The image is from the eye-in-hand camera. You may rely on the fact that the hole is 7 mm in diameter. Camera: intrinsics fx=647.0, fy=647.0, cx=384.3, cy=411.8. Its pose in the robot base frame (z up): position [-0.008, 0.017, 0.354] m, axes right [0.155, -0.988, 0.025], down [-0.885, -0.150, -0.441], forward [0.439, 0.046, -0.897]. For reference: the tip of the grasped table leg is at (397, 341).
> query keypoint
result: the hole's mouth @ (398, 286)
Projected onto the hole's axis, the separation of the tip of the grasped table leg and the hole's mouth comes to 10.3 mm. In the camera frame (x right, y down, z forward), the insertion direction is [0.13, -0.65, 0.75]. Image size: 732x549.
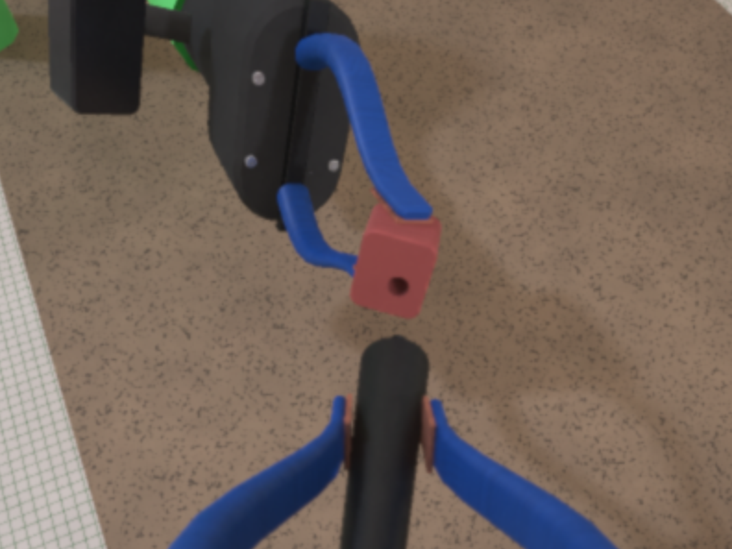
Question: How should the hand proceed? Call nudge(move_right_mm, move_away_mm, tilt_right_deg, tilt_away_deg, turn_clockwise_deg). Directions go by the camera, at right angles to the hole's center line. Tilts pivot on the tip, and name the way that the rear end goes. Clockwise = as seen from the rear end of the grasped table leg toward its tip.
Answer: nudge(-3.6, -13.5, -3, 0, 0)
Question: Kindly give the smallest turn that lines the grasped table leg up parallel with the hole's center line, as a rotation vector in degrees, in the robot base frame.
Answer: [-1, 0, -3]
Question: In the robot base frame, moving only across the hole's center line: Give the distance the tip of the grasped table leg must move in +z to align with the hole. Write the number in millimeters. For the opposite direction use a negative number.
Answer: 12.7
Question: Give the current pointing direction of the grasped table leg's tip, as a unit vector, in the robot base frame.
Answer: [0.92, 0.05, -0.38]
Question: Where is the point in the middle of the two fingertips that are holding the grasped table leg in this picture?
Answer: (386, 416)
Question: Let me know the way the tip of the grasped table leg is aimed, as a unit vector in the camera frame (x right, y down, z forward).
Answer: [0.08, -0.66, 0.75]
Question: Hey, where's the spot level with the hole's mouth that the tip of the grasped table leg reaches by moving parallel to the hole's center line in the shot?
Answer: (401, 324)
